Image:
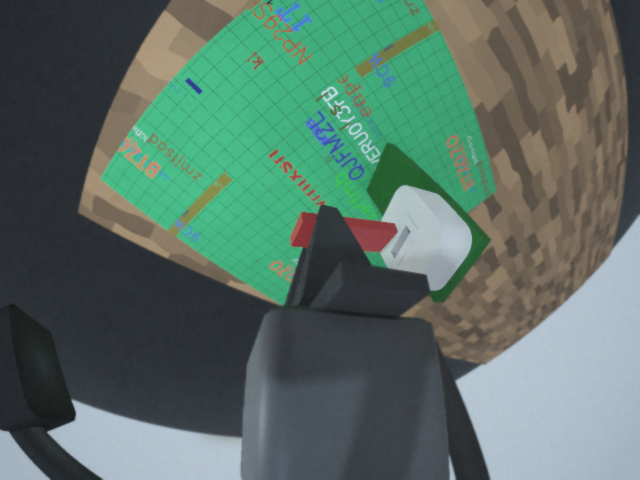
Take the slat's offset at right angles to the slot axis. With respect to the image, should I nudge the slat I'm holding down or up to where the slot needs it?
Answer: down

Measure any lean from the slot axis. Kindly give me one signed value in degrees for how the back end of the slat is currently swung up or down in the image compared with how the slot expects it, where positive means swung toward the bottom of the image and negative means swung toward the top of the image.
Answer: +2°

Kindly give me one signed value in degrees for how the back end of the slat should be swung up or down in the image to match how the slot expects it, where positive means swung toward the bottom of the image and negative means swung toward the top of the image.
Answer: -2°

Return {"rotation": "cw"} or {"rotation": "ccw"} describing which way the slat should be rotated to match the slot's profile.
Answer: {"rotation": "ccw"}

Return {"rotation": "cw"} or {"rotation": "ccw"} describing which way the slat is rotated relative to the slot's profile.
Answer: {"rotation": "cw"}

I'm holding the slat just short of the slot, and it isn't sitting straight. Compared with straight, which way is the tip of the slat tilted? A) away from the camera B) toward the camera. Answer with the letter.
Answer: A

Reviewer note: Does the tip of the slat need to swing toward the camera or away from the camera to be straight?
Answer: The tip needs to swing 3° toward the camera.
